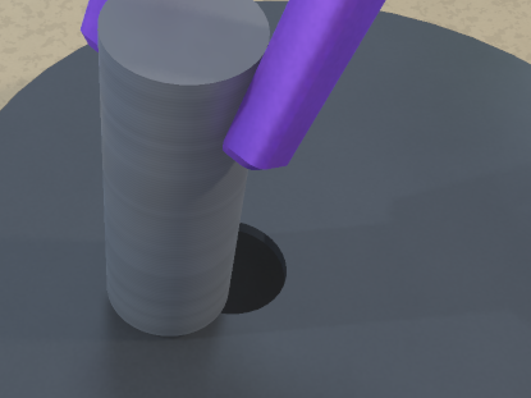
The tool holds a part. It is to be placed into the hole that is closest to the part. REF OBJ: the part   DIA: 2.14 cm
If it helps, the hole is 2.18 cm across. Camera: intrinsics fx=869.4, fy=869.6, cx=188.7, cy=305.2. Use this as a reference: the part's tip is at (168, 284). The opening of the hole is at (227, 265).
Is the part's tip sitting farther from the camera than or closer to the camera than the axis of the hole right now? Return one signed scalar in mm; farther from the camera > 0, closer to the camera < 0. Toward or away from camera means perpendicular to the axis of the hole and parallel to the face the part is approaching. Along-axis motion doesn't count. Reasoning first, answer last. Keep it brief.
Tip at (168, 284), hole at (227, 265)
Gap along the axis ≈ 1.6 mm
Pushed straight in, it lands at (167, 290)
Its miss has a component of 33.3 px closer to the camera
Scale that way ≈ 4.39 px/mm
Offset = 33.3 / 4.39 = 7.6 mm
So: -7.6
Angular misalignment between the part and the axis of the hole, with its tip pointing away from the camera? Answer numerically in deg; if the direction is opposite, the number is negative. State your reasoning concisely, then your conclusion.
Tip at (168, 284)
50 mm back along its center line: (182, 57)
If it were straight, that would be at (191, 52)
The difference has a component of 5.7 px closer to the camera
At about 4.98 px/mm, that's 5.7 / 4.98 = 1.1 mm
Its top leans asin(1.1 / 50) = 1° that way, so its tip points farther from the camera
So: 1
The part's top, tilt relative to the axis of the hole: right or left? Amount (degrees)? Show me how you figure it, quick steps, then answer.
Tip at (168, 284)
50 mm back along its center line: (182, 57)
If it were straight, that would be at (191, 52)
The difference has a component of 7.9 px left
At about 7.75 px/mm, that's 7.9 / 7.75 = 1.0 mm
Its top leans asin(1.0 / 50) = 1° that way, so its tip points right
So: Left, 1 deg
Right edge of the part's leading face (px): (228, 292)
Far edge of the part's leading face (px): (175, 238)
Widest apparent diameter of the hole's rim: 119 px
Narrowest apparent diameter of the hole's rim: 92 px
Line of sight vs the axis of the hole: 39 deg
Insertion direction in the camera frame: [-0.08, 0.58, 0.81]
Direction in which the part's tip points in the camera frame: [-0.06, 0.57, 0.82]
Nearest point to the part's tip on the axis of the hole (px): (228, 259)
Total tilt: 2 deg
